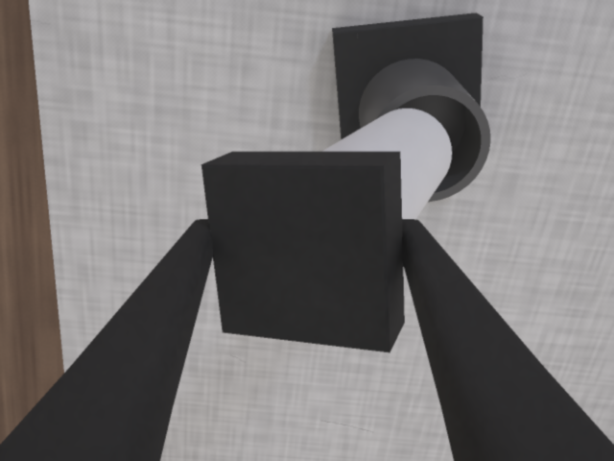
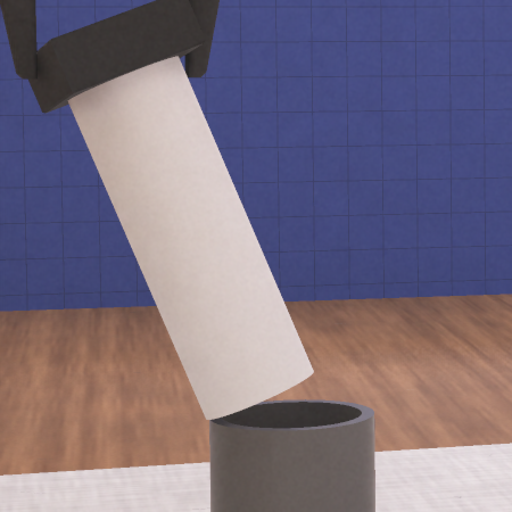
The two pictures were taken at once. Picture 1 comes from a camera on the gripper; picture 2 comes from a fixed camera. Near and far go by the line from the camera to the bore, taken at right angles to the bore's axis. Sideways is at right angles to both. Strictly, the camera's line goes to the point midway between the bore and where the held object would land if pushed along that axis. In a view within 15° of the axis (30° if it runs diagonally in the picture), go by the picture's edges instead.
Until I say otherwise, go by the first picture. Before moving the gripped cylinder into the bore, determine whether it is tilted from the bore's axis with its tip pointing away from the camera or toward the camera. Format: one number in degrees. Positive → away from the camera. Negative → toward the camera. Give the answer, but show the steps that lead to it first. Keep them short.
Tip at (406, 153)
50 mm back along its center line: (361, 195)
If it were straight, that would be at (437, 227)
The difference has a component of 54.0 px toward the camera
At about 3.81 px/mm, that's 54.0 / 3.81 = 14.2 mm
Its tail end leans asin(14.2 / 50) = 16° that way, so its tip points away from the camera
=> 16

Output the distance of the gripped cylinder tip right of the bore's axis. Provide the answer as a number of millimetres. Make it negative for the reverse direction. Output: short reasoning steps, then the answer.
Tip at (406, 153), bore at (428, 146)
Gap along the axis ≈ 5.3 mm
Pushed straight in, it lands at (404, 147)
Its miss has a component of 22.6 px left
Scale that way ≈ 3.25 px/mm
Offset = 22.6 / 3.25 = 7.0 mm
=> -7.0

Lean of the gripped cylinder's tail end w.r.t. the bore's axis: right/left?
Left
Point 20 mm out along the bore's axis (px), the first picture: (441, 170)
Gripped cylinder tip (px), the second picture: (260, 394)
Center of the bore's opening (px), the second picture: (292, 414)
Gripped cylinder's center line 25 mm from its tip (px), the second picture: (217, 296)
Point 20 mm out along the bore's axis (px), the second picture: (291, 330)
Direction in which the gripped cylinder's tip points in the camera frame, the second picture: [0.38, 0.92, 0.07]
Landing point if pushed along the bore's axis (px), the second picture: (260, 417)
